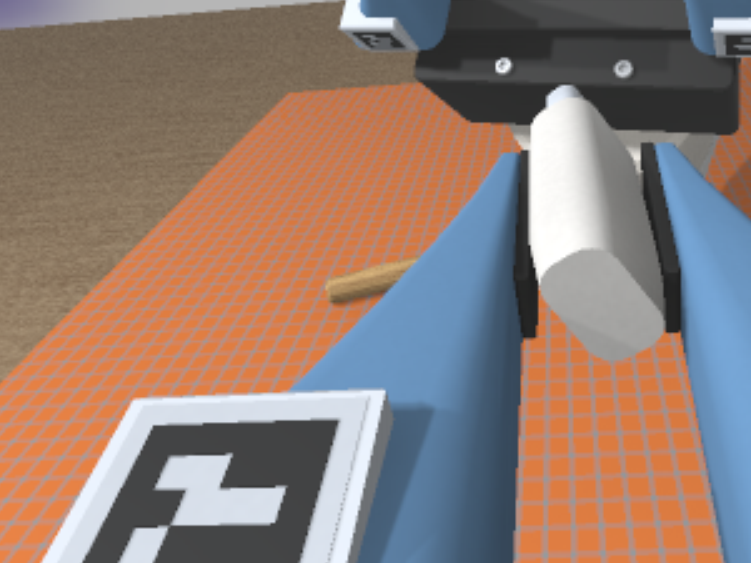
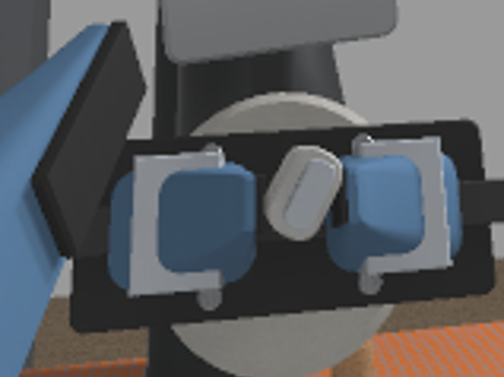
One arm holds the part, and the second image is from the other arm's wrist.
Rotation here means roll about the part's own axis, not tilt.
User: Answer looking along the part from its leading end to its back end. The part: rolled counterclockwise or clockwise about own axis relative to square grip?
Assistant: clockwise
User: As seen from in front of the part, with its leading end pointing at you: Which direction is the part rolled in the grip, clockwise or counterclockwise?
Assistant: clockwise
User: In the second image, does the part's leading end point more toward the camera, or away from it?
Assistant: toward
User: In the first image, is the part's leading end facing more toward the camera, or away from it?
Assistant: away
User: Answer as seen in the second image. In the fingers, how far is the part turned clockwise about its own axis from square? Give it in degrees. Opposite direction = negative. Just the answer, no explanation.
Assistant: 30.3
